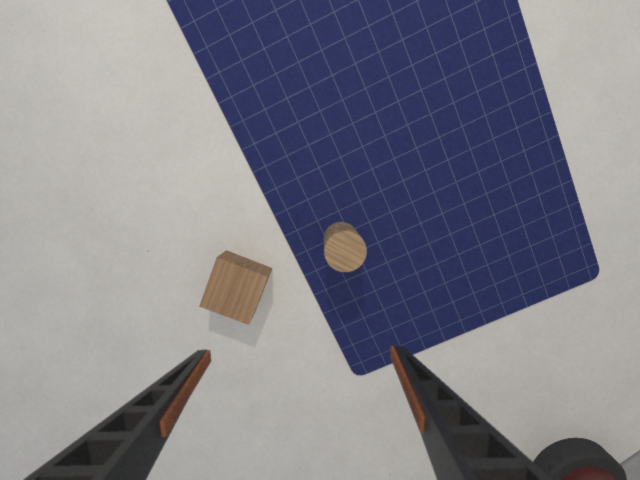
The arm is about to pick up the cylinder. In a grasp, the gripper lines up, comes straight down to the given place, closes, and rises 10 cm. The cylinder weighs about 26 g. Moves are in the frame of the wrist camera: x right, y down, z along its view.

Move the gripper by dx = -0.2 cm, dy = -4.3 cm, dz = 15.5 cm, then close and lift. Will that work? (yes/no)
no
